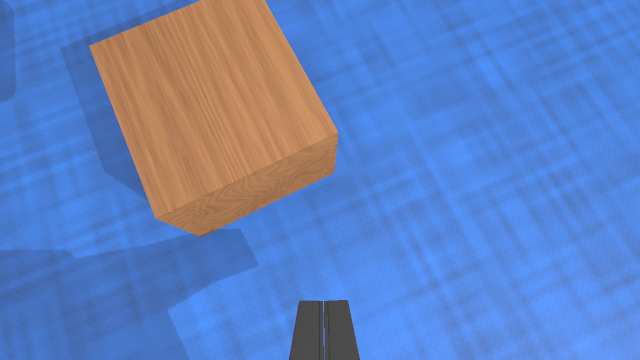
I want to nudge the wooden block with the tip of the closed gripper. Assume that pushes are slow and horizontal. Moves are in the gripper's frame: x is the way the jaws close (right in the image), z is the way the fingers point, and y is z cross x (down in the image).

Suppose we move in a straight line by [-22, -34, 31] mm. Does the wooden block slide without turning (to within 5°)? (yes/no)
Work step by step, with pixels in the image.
The push goes from [323, 316] to [247, 156].
In the image, it goes mostly up.
The center of mass is at [225, 116]. Projected to the push's height, it's at [213, 95].
The push's line passes through the center of mass.
Pushing up, through the center of mass, slides it with almost no turn.
Answer: yes
